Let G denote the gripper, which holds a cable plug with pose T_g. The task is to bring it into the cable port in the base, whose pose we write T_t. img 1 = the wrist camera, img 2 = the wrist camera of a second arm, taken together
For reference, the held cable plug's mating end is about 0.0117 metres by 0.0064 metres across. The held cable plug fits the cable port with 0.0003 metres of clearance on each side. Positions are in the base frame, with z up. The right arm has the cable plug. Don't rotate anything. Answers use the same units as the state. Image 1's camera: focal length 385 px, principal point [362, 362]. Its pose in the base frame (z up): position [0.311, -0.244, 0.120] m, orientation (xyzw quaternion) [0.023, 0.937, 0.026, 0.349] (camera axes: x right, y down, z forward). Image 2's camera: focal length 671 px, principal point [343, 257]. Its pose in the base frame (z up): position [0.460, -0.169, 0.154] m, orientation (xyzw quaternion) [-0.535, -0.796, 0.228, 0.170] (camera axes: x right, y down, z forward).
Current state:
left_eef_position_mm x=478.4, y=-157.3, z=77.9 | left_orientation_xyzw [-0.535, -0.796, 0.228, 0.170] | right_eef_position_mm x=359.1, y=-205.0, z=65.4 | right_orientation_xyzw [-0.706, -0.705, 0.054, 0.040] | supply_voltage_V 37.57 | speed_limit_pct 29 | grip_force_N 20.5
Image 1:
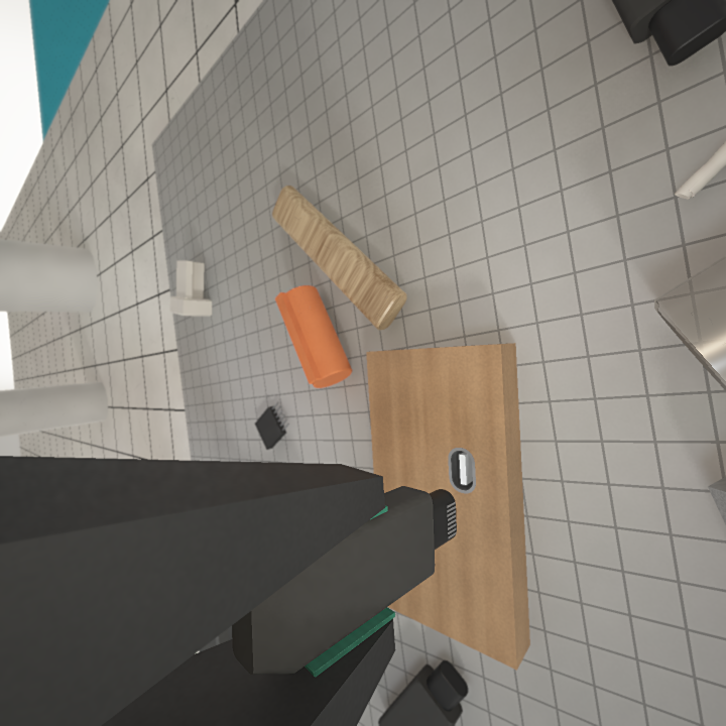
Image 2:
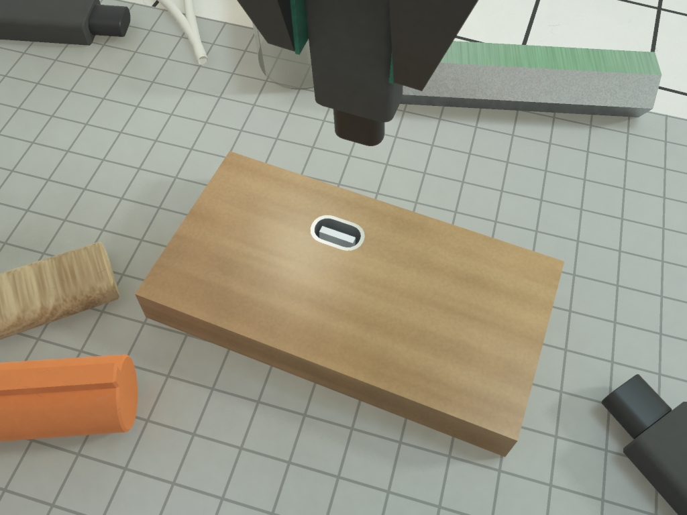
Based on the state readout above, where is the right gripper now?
x=359.1, y=-205.0, z=65.4
